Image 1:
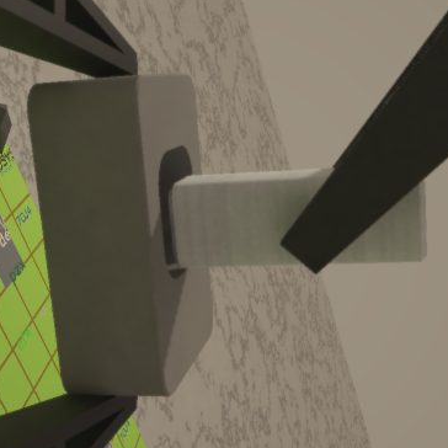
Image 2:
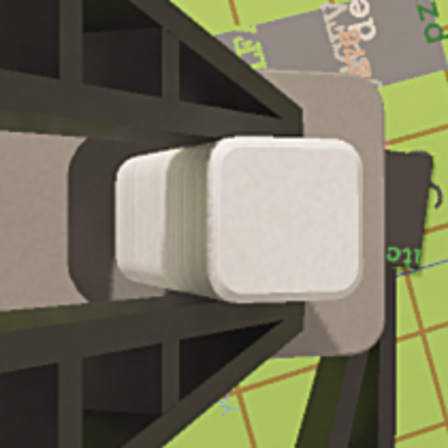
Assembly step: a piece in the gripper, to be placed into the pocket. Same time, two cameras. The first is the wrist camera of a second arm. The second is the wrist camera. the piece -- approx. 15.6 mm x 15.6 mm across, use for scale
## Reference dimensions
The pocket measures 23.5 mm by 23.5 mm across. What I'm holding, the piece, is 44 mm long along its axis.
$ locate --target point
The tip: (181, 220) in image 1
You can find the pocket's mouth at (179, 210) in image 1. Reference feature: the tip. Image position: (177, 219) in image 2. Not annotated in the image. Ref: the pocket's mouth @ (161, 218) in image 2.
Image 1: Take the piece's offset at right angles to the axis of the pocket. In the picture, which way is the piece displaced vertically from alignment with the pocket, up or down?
Down
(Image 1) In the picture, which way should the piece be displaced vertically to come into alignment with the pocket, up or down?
Up
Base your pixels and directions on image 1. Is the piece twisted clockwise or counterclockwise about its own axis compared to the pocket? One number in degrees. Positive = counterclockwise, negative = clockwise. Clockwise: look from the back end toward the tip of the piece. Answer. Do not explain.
0
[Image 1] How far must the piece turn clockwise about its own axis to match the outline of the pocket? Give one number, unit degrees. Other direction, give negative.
0
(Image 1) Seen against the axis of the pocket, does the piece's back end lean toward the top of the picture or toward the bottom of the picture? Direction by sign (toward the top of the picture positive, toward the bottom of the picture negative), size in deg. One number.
0
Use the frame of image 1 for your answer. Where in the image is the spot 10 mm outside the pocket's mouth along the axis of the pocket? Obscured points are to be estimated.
(231, 208)
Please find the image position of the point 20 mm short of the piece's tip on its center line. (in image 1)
(287, 216)
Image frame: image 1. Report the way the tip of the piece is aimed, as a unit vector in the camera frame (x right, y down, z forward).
[-0.97, 0.03, 0.23]
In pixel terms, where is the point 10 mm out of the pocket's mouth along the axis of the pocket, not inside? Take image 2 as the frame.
(182, 218)
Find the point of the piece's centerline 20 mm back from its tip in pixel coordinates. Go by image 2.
(221, 219)
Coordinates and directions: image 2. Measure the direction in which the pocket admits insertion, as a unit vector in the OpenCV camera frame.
[-0.42, 0.02, 0.91]
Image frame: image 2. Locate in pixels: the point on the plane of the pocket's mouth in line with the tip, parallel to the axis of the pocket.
(176, 219)
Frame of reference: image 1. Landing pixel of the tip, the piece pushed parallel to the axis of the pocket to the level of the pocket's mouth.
(180, 220)
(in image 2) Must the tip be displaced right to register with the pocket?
No
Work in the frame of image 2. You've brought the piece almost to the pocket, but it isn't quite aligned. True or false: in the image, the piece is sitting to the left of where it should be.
False
